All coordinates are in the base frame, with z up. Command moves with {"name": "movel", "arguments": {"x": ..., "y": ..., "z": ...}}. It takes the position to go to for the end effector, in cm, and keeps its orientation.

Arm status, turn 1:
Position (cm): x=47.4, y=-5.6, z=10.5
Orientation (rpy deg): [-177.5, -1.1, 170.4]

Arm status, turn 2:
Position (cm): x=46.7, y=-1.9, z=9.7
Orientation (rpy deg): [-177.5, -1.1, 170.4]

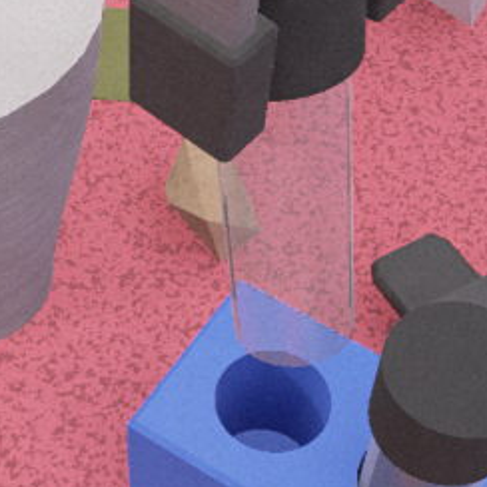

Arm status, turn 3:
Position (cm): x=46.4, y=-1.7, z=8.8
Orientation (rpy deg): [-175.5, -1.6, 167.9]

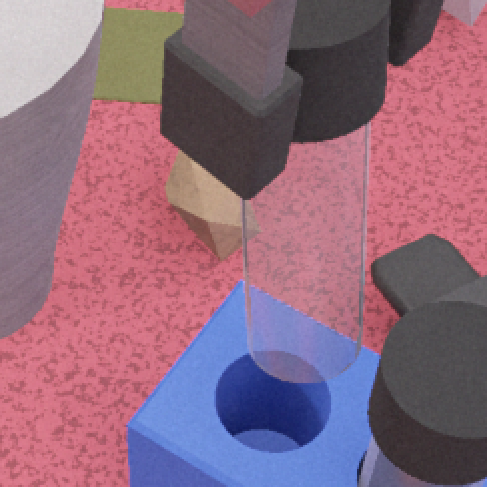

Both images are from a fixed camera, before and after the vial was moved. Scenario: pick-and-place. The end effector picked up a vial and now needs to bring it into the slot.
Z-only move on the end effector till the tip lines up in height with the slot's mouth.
{"name": "movel", "arguments": {"x": 46.4, "y": -1.7, "z": 7.6}}

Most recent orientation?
[-175.5, -1.6, 167.9]

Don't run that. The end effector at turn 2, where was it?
x=46.7, y=-1.9, z=9.7
